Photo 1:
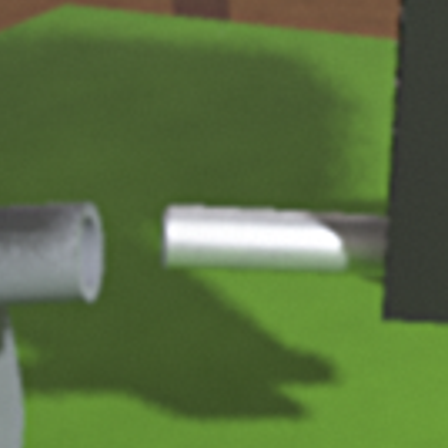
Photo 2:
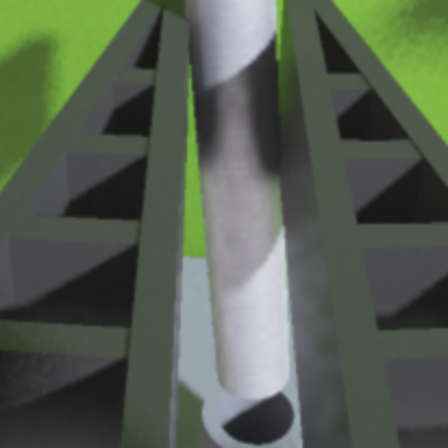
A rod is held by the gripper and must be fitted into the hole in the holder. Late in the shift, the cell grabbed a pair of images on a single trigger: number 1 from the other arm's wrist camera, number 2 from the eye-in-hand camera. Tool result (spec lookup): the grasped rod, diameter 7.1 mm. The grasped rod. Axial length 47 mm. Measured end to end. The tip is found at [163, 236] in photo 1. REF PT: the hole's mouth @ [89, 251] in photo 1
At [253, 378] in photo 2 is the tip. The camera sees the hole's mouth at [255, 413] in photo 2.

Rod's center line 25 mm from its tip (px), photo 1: [378, 246]
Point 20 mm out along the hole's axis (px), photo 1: [265, 243]
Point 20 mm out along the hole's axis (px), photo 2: [273, 298]
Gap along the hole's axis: 8.3 mm
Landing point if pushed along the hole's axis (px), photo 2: [247, 421]
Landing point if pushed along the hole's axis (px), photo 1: [90, 240]
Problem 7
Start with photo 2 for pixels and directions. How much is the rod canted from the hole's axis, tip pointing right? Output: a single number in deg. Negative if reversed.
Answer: 8
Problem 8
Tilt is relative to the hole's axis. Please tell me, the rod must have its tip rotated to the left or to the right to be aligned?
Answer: To the left.
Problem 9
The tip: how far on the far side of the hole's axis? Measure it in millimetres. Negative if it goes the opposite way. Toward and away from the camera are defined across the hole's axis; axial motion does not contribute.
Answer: -1.1
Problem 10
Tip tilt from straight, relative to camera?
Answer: 8° toward the camera.
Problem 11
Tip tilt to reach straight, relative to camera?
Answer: 8° away from the camera.
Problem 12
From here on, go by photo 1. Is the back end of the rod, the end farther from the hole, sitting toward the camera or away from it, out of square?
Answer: Away from it
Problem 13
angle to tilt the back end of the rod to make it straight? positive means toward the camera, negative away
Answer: +10°
